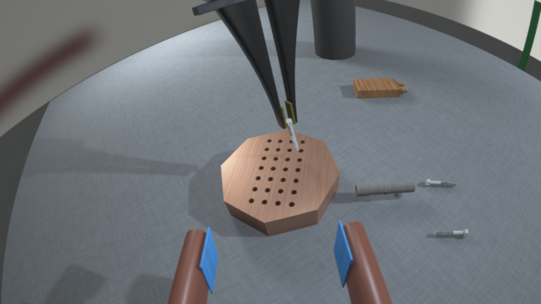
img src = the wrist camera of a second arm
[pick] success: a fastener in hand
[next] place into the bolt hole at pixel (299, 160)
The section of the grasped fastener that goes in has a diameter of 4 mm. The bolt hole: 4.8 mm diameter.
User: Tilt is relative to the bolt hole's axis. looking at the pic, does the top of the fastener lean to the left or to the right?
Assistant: left
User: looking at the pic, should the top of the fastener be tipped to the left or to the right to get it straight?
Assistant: right
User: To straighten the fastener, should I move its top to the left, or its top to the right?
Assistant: Top to the right
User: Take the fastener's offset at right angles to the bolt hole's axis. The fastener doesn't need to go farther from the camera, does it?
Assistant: No, it doesn't.
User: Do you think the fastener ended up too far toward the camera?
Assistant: No
